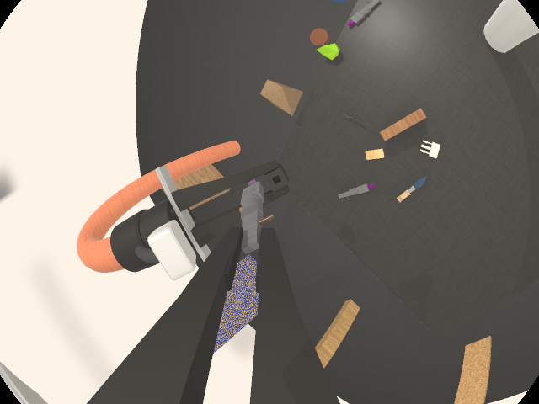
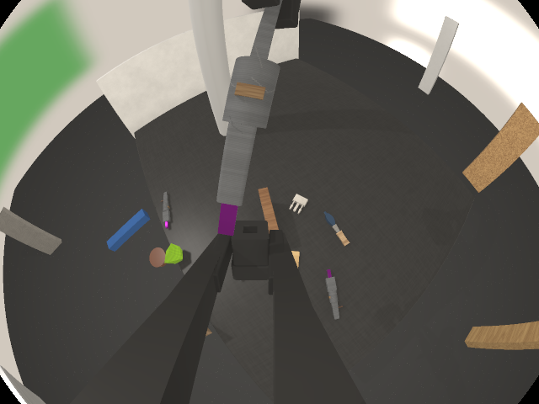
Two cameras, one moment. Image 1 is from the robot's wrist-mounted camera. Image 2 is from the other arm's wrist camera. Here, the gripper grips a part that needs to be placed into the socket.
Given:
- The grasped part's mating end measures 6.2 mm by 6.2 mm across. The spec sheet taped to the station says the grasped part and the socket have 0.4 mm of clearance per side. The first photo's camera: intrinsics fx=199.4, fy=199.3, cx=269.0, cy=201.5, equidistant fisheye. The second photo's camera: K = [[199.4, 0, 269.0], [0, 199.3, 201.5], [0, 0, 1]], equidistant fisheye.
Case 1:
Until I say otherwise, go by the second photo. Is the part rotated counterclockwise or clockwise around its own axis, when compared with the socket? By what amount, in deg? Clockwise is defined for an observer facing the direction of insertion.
Hard to tell from this view: somewhere between 26 deg clockwise and 5 deg counterclockwise. I'd look again from closer, or from another side.
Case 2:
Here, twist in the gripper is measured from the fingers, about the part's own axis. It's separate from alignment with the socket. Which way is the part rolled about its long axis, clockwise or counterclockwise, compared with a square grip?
counterclockwise
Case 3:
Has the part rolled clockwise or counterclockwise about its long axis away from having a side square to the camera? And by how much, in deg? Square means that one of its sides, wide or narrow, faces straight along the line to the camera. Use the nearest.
Hard to tell from this view: probably between 17 deg clockwise and 14 deg counterclockwise. I'd look again from closer, or from another side.
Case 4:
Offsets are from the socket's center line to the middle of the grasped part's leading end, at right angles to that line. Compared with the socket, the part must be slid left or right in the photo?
Right
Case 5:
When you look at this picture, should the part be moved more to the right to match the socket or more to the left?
right
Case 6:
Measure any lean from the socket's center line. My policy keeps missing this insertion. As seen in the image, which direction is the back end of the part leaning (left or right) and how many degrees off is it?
Right, 11 degrees
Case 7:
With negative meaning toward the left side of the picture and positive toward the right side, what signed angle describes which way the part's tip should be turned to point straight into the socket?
+11°
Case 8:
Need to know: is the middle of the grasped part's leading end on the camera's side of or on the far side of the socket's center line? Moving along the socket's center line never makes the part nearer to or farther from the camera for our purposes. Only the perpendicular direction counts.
camera's side
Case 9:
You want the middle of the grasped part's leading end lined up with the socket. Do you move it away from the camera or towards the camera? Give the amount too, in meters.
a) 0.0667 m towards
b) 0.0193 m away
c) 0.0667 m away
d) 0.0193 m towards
b
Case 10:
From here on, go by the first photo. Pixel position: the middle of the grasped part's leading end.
(253, 183)
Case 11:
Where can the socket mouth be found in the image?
(276, 179)
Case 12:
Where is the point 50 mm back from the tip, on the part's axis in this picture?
(252, 207)
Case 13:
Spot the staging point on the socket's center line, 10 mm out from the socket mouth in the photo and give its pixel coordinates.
(276, 181)
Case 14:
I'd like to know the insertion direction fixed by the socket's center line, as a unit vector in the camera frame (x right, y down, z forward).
[0.04, -0.27, 0.96]
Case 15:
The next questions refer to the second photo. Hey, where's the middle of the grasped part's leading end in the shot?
(226, 230)
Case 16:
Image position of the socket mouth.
(250, 229)
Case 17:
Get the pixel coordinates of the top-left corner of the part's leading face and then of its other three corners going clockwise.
(220, 225), (234, 228), (233, 236), (217, 233)
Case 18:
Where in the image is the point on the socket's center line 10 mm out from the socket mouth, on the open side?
(249, 212)
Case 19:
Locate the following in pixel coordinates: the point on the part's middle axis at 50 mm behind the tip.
(249, 100)
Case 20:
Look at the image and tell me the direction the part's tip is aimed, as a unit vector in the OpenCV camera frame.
[-0.21, 0.90, 0.38]
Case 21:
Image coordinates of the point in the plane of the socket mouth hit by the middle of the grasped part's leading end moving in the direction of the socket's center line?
(229, 253)
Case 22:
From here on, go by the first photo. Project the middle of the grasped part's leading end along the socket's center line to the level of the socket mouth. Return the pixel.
(254, 181)
